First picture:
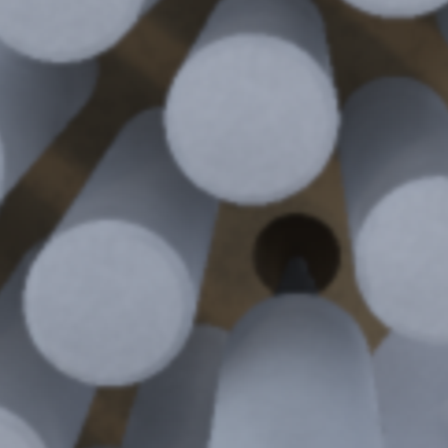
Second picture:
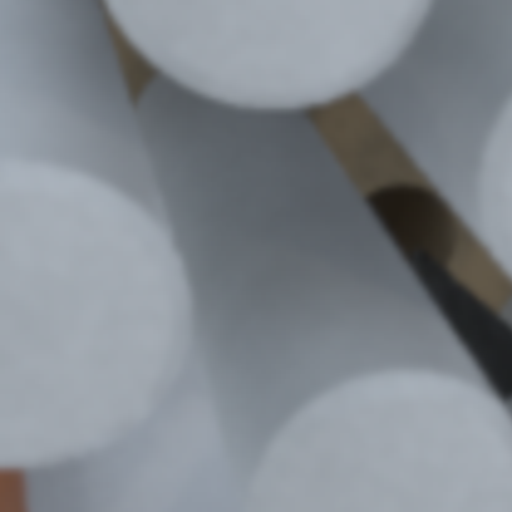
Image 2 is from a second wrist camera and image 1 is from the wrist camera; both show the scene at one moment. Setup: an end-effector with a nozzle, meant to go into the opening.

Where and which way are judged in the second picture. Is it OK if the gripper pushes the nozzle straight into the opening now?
Yes. It's lined up and straight, so slide it straight in.
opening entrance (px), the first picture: (296, 256)
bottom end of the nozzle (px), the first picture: (296, 263)
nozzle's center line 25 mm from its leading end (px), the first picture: (296, 312)
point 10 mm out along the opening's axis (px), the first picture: (296, 273)
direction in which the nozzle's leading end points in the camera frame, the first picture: [0.00, -0.13, 0.99]
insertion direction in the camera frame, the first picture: [0.00, -0.13, 0.99]
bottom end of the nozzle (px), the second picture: (419, 258)
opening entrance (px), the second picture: (401, 238)
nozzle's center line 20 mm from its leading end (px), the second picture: (472, 333)
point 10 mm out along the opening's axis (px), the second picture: (424, 271)
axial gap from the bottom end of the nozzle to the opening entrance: 6 mm
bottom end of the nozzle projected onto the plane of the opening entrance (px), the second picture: (405, 237)
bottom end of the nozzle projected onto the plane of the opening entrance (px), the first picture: (296, 253)
